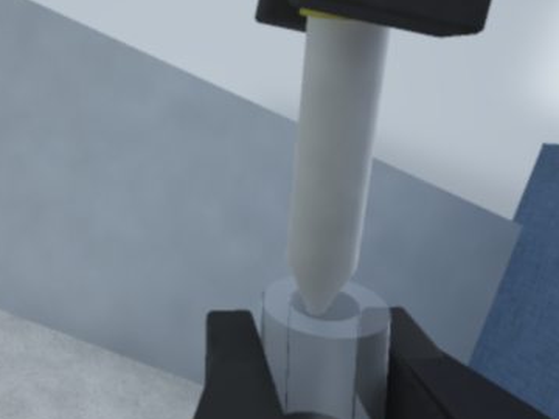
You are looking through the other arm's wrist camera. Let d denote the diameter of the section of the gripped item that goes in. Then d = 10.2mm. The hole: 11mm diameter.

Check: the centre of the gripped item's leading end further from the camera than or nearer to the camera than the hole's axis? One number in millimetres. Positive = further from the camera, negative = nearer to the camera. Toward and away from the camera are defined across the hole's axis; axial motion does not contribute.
-3

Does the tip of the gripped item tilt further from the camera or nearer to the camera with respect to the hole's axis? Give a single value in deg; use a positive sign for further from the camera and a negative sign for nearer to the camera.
9.6

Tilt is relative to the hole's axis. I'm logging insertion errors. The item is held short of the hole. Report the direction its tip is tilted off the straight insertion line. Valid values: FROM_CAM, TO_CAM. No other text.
FROM_CAM

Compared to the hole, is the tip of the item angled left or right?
Left.

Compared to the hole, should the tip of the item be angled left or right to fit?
Right.

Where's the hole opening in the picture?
(323, 302)

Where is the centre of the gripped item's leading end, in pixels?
(315, 310)

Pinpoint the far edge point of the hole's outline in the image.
(324, 287)

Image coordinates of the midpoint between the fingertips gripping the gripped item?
(342, 26)

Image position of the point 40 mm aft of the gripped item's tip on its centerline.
(344, 54)

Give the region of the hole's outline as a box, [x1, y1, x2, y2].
[288, 286, 359, 321]

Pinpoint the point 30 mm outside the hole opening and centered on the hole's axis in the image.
(331, 117)

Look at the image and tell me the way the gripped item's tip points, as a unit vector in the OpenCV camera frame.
[-0.02, 0.95, 0.31]

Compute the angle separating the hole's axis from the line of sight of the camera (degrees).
62.8°

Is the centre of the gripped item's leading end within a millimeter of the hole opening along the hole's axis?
yes

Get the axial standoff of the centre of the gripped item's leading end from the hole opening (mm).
0 mm

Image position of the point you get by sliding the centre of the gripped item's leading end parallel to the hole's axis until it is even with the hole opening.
(315, 312)

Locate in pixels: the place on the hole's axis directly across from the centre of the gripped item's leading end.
(323, 300)

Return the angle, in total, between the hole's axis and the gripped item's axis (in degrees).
10.3°
